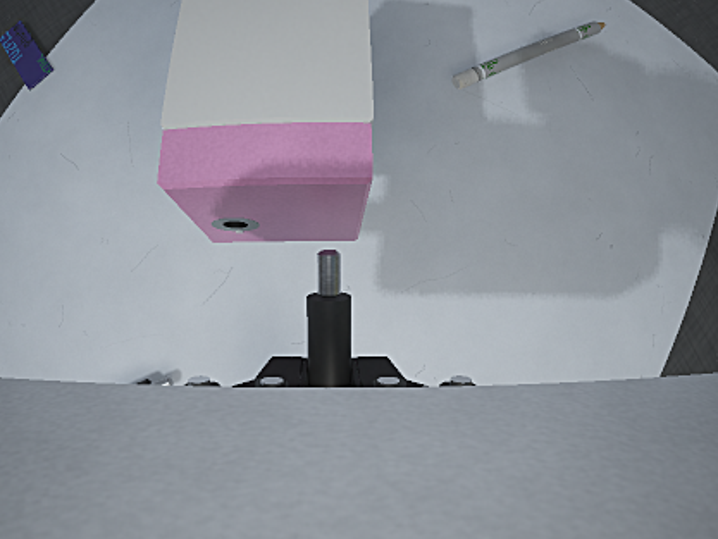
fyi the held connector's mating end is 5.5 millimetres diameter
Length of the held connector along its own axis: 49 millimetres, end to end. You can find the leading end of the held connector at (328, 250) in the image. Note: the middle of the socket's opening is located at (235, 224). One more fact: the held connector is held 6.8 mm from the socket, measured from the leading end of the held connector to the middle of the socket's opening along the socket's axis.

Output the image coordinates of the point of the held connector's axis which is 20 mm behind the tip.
(329, 332)
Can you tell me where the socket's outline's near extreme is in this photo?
(234, 221)
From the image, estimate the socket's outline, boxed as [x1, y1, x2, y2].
[222, 221, 248, 228]
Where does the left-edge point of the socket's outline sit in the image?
(222, 224)
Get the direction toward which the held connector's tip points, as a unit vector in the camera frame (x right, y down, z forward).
[-0.01, -0.96, -0.28]
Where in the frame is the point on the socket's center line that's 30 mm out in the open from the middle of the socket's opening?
(232, 349)
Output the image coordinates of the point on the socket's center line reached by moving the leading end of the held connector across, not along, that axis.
(234, 251)
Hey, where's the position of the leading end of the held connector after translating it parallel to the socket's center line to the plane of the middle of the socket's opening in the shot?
(328, 223)
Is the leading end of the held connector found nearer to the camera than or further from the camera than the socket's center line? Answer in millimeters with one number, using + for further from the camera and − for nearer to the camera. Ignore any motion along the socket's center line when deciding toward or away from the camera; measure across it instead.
-2
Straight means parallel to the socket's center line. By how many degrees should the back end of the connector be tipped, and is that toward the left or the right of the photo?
2°, toward the left.
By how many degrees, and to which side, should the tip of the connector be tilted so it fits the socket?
2° to the right
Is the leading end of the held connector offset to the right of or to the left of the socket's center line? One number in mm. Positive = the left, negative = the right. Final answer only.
-22
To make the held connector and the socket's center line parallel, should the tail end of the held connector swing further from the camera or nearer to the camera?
Nearer
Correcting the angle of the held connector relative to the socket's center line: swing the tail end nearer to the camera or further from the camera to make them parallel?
Nearer
